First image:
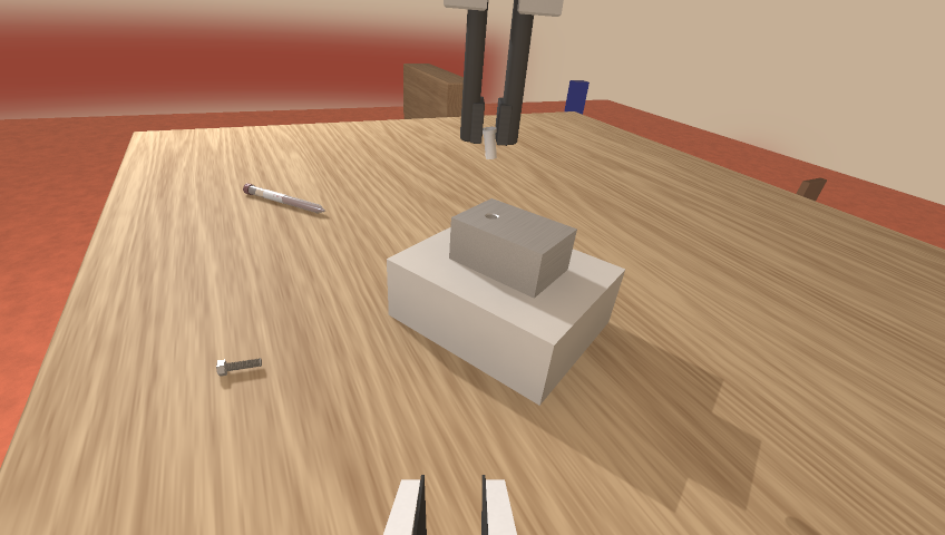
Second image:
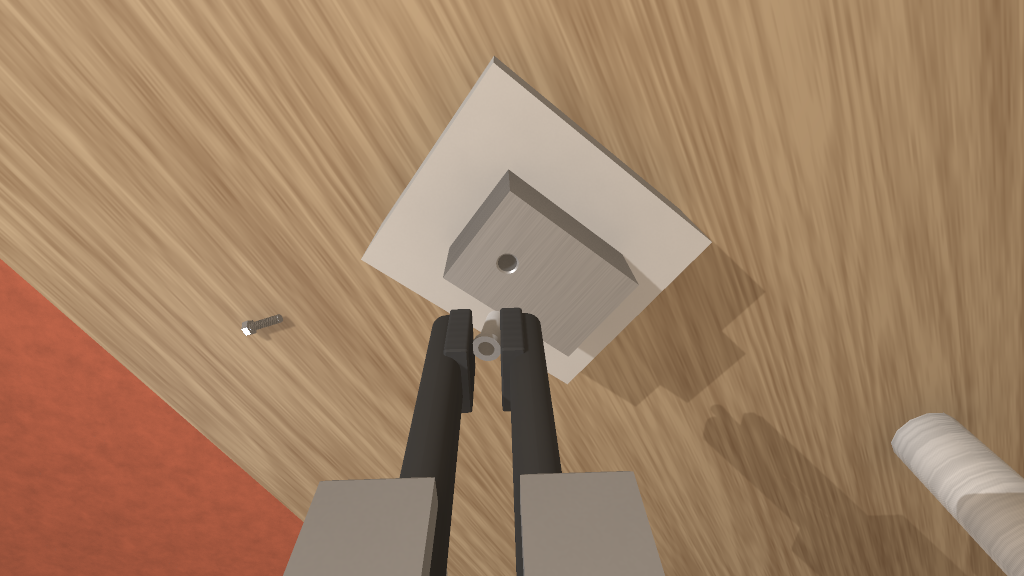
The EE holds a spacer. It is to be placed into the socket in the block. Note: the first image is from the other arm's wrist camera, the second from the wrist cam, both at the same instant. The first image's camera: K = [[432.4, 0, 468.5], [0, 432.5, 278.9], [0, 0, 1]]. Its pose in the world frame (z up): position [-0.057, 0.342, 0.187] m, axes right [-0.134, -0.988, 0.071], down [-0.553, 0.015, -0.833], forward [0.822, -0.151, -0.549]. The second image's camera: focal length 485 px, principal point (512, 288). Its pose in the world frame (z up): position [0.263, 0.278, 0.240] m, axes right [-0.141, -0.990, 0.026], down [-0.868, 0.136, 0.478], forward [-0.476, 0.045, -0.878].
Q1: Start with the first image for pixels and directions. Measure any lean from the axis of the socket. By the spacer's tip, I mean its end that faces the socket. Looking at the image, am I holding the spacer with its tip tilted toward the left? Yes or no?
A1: No
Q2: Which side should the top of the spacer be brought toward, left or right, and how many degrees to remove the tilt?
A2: Right, 10.4°
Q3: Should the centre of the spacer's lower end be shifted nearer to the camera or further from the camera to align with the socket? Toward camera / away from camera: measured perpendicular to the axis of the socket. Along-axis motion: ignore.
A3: further
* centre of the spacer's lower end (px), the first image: (491, 157)
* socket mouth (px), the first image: (491, 216)
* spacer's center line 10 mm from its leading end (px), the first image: (489, 140)
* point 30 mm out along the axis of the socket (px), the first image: (496, 169)
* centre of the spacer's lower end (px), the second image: (496, 319)
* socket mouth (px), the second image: (507, 263)
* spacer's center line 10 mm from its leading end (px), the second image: (490, 336)
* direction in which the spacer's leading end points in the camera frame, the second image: [0.15, -0.46, 0.87]
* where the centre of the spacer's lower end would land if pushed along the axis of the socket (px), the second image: (496, 267)
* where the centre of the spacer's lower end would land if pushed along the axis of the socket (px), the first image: (485, 216)
